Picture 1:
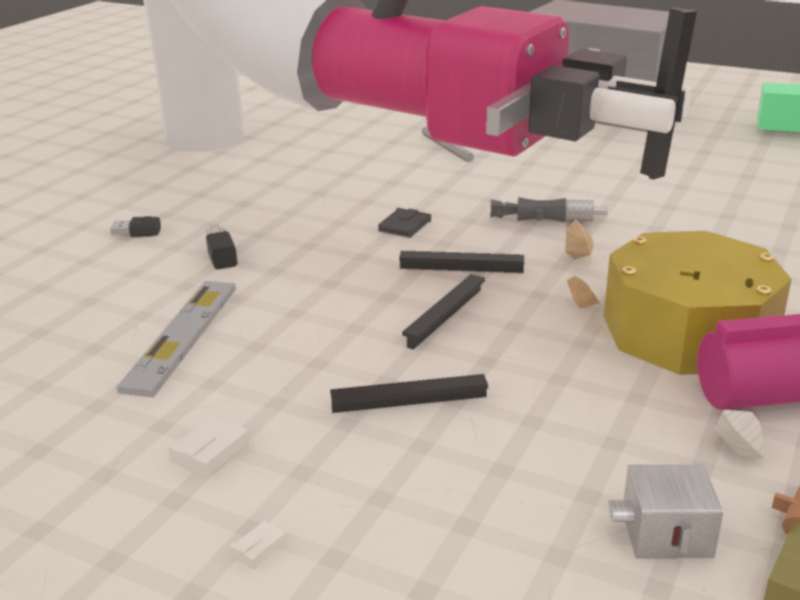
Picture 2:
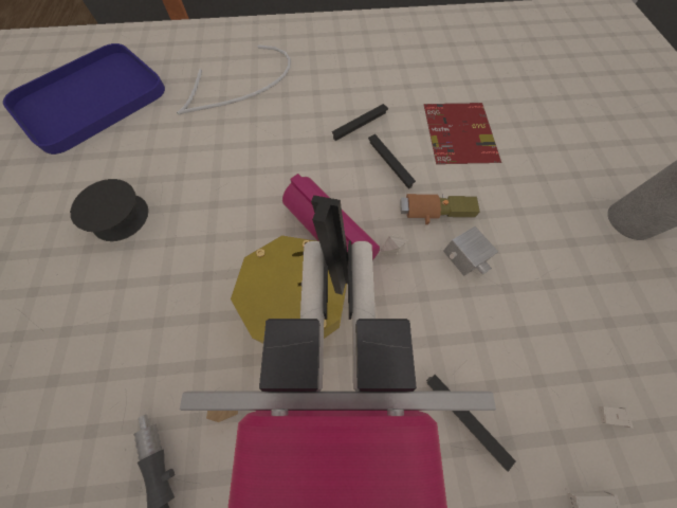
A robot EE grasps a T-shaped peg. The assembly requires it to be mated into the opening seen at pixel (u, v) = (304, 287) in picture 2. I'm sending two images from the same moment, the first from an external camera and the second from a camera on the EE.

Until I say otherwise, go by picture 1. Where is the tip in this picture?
[650, 175]

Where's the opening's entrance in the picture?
[689, 274]

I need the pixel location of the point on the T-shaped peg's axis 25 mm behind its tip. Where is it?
[660, 120]

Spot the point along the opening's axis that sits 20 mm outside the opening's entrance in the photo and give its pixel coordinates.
[695, 237]

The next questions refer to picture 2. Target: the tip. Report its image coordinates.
[341, 286]

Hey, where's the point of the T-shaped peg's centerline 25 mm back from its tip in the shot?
[336, 267]

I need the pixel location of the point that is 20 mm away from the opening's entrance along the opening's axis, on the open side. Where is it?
[301, 278]

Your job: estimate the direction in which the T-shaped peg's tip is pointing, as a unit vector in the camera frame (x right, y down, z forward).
[0.09, 0.44, 0.90]

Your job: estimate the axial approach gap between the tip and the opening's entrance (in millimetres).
57

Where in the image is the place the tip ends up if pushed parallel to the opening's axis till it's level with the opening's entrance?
[340, 310]

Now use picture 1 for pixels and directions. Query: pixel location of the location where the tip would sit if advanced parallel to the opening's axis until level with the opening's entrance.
[637, 288]

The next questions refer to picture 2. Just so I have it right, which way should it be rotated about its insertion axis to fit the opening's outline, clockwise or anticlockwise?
Anticlockwise

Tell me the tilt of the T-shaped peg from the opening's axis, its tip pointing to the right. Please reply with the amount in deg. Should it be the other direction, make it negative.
4.6

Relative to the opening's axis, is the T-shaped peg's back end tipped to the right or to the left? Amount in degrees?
4.6 degrees left

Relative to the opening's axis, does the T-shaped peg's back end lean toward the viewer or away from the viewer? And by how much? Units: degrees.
3.5 degrees away

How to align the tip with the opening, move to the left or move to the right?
Left

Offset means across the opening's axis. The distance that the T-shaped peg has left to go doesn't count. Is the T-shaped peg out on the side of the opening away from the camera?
No
